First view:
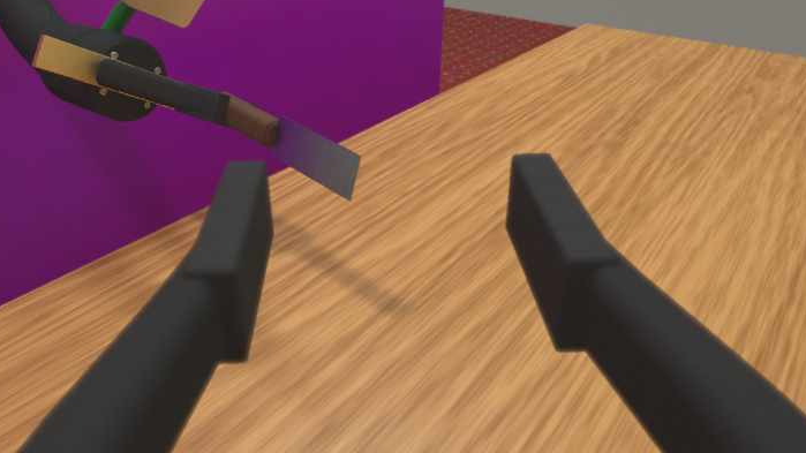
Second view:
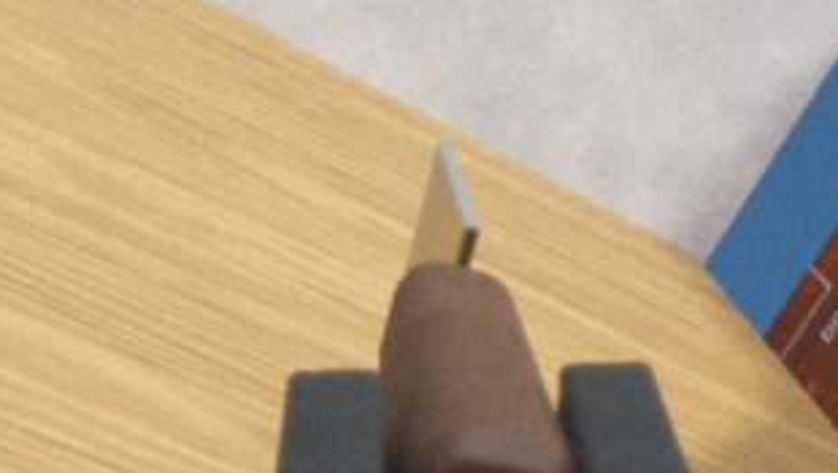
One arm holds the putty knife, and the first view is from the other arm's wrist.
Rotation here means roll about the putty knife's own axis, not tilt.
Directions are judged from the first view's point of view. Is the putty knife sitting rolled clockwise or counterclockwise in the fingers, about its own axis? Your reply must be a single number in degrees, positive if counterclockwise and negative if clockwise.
15.6
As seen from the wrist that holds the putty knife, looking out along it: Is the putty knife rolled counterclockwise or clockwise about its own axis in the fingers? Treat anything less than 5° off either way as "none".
clockwise
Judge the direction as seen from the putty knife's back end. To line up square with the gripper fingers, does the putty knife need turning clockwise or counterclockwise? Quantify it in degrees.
counterclockwise, 15.6°
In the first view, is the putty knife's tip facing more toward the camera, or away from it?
toward
